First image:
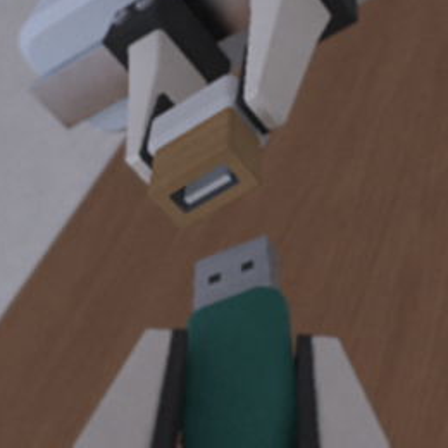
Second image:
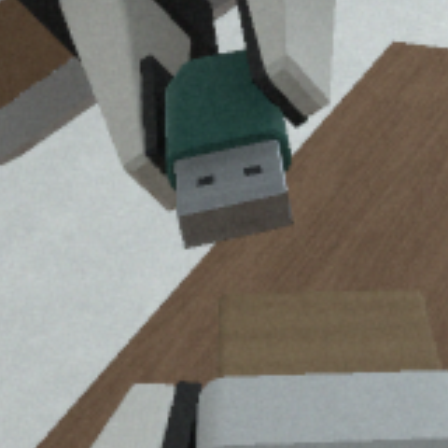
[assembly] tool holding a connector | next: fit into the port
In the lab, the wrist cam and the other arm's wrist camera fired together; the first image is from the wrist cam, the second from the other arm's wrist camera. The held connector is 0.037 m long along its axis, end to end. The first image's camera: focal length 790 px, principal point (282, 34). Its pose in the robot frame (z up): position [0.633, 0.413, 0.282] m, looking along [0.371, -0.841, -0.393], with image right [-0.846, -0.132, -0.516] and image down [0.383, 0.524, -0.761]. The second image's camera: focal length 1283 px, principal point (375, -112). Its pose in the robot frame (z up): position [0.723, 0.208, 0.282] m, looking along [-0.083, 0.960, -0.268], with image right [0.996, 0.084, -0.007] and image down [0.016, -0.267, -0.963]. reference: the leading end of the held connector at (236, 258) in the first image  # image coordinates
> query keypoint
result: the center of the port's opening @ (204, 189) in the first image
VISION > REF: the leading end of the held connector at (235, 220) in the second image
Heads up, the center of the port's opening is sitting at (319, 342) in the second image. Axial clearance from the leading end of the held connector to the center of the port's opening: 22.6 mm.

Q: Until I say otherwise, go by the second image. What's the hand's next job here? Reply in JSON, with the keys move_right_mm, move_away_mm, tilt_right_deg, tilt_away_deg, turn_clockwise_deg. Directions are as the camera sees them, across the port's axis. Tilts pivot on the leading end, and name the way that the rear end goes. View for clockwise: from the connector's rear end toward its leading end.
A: {"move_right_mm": 7.4, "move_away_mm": 0.5, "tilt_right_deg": 3, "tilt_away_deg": 2, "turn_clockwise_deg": -11}

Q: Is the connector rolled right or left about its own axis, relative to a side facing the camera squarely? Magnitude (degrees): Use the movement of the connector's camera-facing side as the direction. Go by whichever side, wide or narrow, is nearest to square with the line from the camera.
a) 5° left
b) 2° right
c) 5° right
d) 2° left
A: a

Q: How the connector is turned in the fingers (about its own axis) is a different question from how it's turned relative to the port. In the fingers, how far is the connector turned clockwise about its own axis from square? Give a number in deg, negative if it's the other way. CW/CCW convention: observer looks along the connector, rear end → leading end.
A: -26
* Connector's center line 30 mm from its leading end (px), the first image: (239, 422)
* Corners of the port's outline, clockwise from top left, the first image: (167, 196), (224, 162), (241, 181), (185, 214)
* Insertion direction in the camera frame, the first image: [-0.04, -0.45, 0.89]
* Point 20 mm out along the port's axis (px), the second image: (306, 230)
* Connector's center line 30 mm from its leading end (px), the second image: (222, 96)
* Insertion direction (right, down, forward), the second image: [0.11, 0.25, -0.96]
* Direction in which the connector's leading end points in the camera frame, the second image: [0.16, 0.29, -0.94]
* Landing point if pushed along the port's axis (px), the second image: (237, 345)
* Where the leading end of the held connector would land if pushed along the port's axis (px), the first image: (238, 169)
